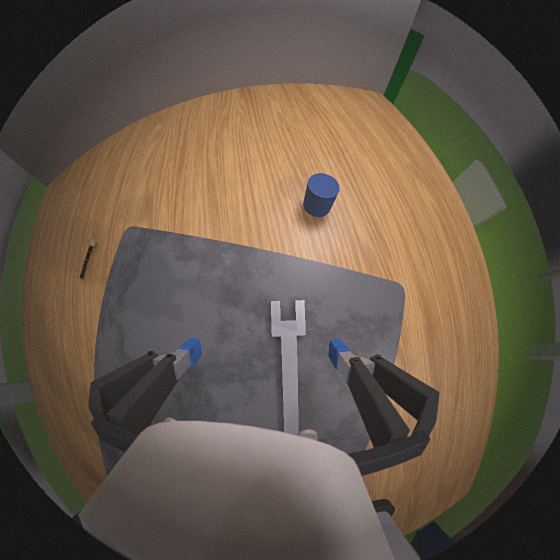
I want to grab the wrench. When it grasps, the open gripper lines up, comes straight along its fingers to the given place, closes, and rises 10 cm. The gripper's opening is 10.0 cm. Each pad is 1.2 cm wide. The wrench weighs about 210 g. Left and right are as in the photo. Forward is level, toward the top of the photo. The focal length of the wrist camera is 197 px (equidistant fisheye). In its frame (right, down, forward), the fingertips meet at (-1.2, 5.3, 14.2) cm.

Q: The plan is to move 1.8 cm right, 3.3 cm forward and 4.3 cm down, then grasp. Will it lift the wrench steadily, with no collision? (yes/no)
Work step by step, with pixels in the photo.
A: Open fingertips: (234, 309) and (334, 309)
Their height above the table: 0.7 cm
Way in: clear.
The fingers overlap it by 0.3 cm from their tips.
Width at the pads: 3.2 cm
Once gripped, the pads press on it about 5° from head-on.
Weight: about 210 g
Center of mass: (289, 380)
The pads can hold that.
Answer: yes

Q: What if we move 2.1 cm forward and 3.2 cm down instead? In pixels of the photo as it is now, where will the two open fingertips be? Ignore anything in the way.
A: (213, 320) and (319, 321)

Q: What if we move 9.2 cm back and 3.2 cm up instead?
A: (197, 463) and (332, 467)

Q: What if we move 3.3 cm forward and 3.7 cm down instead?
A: (215, 309) and (318, 309)

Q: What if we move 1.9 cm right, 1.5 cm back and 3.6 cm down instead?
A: (234, 358) and (338, 357)

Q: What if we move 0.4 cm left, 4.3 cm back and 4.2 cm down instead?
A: (214, 382) and (313, 384)

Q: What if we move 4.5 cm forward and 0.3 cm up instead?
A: (201, 291) and (328, 291)

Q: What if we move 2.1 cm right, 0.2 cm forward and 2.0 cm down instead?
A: (231, 343) and (345, 341)
